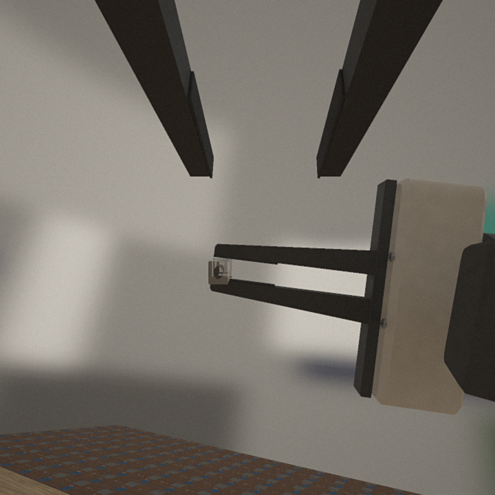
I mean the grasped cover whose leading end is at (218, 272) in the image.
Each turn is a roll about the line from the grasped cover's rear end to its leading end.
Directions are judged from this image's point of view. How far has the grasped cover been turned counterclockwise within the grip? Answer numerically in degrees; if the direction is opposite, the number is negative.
7
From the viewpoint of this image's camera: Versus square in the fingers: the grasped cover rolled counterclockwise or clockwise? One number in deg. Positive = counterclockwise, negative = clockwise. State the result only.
7
